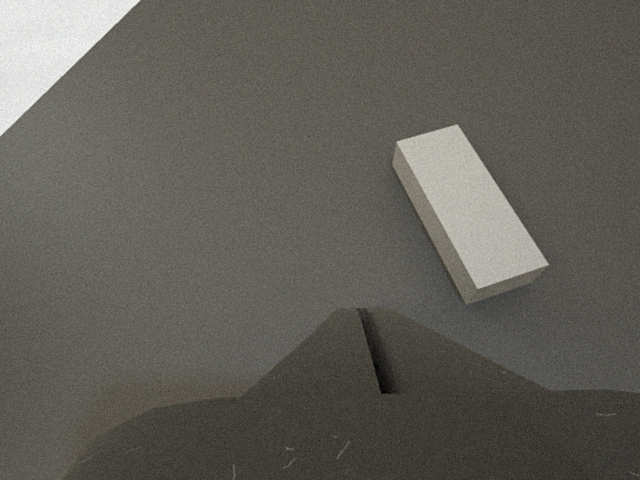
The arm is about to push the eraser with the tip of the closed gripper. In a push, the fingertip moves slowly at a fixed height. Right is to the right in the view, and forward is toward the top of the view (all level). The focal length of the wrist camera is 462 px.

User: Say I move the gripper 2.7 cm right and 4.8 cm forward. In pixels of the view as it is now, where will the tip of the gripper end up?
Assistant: [434, 191]

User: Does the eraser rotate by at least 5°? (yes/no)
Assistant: yes
